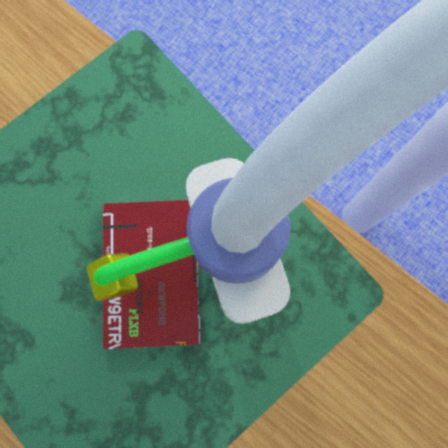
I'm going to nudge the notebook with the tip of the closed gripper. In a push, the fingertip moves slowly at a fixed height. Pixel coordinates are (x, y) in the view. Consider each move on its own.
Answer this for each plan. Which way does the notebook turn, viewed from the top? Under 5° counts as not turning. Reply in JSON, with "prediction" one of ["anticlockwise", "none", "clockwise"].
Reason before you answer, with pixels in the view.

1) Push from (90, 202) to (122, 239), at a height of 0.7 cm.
Center of mass: (150, 272)
Looking along the push, its line passes 0.1 cm left of the center of mass.
The fingertip meets that side 51° from head-on, so it slides along it, and the force ends up left of the center of mass.
That turns it clockwise.
Answer: {"prediction": "clockwise"}

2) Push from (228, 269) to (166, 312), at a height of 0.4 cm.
Center of mass: (150, 272)
Looking along the push, its line passes 4.1 cm left of the center of mass.
Pushing on the left turns it clockwise.
Answer: {"prediction": "clockwise"}

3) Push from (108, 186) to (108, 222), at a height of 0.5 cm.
Center of mass: (150, 272)
Looking along the push, its line passes 4.3 cm right of the center of mass.
Pushing on the right turns it counterclockwise.
Answer: {"prediction": "anticlockwise"}

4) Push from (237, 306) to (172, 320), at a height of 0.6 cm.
Center of mass: (150, 272)
Looking along the push, its line passes 5.1 cm left of the center of mass.
Pushing on the left turns it clockwise.
Answer: {"prediction": "clockwise"}

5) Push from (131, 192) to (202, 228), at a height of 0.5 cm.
Center of mass: (150, 272)
Looking along the push, its line passes 6.3 cm left of the center of mass.
Pushing on the left turns it clockwise.
Answer: {"prediction": "clockwise"}

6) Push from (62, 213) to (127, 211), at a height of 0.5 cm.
Center of mass: (150, 272)
Looking along the push, its line passes 6.5 cm left of the center of mass.
Pushing on the left turns it clockwise.
Answer: {"prediction": "clockwise"}
